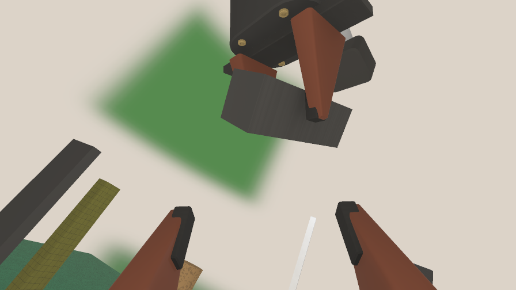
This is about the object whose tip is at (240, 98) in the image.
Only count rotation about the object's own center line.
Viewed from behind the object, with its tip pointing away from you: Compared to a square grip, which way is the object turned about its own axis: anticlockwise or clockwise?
Anticlockwise
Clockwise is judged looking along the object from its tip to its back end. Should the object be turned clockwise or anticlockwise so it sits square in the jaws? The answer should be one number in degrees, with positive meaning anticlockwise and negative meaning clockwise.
+27
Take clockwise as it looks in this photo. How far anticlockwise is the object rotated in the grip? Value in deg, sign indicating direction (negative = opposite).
-27
